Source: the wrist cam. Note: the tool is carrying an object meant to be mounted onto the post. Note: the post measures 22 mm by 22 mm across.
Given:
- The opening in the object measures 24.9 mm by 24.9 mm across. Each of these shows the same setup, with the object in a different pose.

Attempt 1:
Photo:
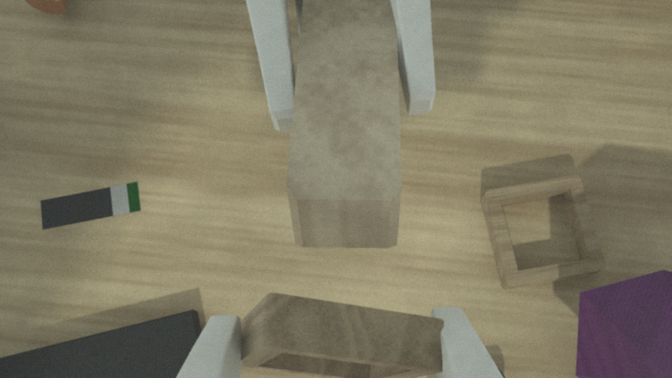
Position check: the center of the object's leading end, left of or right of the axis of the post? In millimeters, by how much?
left, 1 mm

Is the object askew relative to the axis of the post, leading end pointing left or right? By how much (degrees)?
right, 3°

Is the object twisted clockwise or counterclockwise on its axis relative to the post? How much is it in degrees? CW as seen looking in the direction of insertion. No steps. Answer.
clockwise, 19°

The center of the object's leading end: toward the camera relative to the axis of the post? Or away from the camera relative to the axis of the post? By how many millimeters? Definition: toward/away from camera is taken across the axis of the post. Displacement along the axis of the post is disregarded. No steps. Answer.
away, 13 mm
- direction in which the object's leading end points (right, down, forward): [0.09, -0.92, 0.37]

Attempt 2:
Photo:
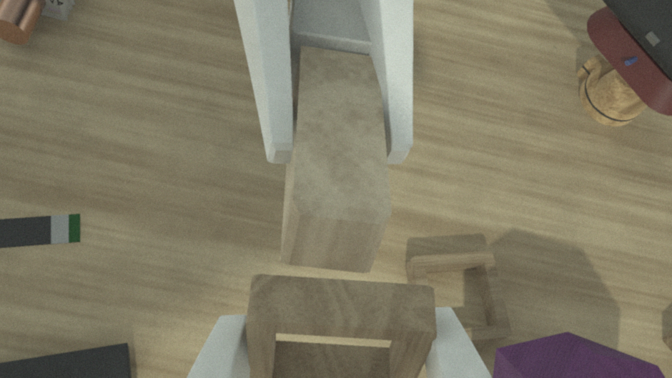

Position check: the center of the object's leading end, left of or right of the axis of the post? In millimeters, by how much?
right, 1 mm

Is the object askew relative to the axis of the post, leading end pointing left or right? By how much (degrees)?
right, 2°

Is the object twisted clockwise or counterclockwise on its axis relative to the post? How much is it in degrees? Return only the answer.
counterclockwise, 6°

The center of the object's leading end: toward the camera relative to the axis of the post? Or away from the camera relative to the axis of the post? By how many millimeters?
toward, 2 mm
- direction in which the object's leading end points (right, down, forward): [0.03, -0.80, 0.60]

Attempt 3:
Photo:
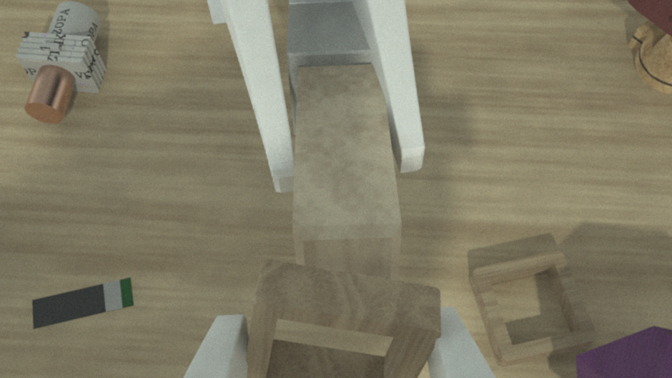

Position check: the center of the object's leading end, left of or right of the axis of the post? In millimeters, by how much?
left, 2 mm

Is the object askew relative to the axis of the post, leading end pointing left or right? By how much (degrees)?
right, 6°

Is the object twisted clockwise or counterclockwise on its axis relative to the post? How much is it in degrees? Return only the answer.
clockwise, 11°

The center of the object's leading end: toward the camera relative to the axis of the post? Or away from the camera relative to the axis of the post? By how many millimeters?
away, 5 mm
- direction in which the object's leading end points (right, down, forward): [0.08, -0.74, 0.67]

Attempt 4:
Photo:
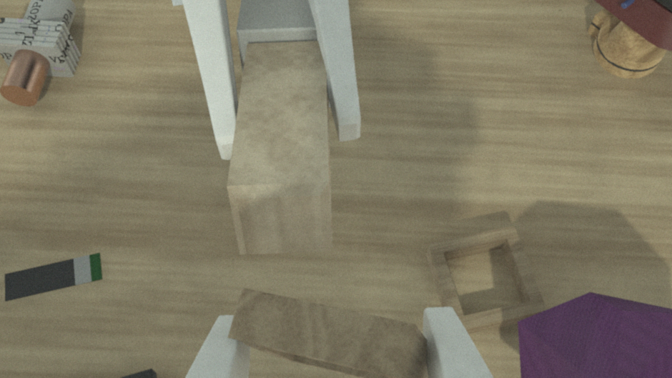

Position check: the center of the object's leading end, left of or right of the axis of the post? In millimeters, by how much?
right, 14 mm

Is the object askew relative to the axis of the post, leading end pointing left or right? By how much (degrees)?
right, 14°

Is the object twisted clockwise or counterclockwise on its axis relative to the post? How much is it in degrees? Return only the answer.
counterclockwise, 8°

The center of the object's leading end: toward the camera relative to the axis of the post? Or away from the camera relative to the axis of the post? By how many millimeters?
away, 4 mm
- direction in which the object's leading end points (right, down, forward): [0.23, -0.92, 0.30]

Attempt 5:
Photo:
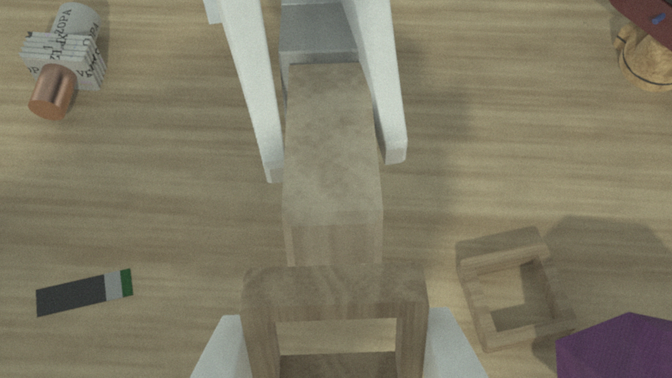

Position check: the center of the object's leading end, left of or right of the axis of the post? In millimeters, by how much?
0 mm

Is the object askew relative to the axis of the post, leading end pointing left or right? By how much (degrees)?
0°

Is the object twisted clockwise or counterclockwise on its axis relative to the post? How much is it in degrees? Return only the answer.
0°

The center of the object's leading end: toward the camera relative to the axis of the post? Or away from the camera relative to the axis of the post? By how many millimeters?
0 mm
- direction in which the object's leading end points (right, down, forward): [-0.02, -0.68, 0.74]

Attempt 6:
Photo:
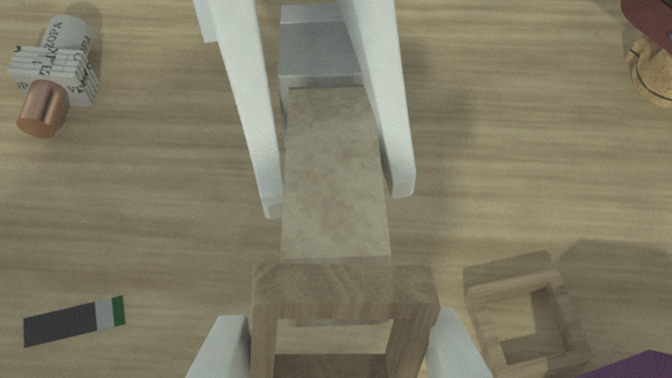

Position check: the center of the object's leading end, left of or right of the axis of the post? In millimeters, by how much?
left, 1 mm

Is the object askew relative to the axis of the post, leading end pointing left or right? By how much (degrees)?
left, 3°

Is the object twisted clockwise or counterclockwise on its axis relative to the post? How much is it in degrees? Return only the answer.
clockwise, 8°

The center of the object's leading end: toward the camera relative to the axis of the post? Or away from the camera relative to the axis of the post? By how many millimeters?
away, 2 mm
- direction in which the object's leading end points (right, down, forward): [-0.08, -0.67, 0.74]

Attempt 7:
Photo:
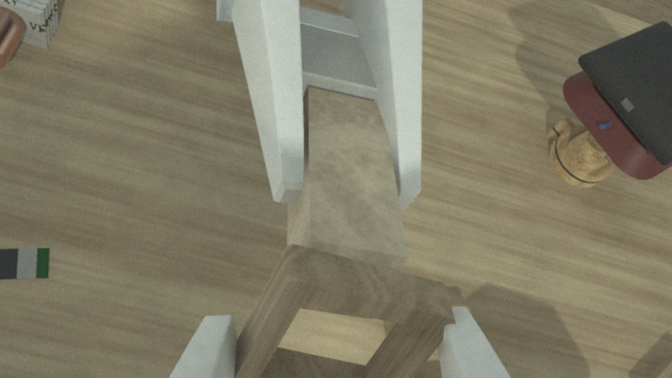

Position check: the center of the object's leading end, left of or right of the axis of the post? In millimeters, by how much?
left, 2 mm

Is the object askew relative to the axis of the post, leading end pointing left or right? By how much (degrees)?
left, 2°

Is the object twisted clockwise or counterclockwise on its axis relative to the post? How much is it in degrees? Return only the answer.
clockwise, 7°

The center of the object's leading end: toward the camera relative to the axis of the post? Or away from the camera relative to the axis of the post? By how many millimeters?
toward, 4 mm
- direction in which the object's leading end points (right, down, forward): [-0.07, -0.63, 0.78]

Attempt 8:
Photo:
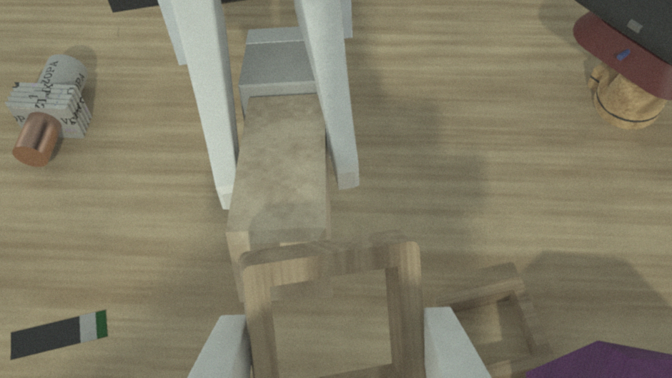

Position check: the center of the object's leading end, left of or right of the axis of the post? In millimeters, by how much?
right, 11 mm

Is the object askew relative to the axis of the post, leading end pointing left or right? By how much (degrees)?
left, 11°

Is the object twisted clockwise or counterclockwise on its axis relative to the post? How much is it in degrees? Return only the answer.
clockwise, 1°

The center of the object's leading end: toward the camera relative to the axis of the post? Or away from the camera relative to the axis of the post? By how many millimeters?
toward, 2 mm
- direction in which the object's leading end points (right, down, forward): [-0.22, -0.19, 0.96]
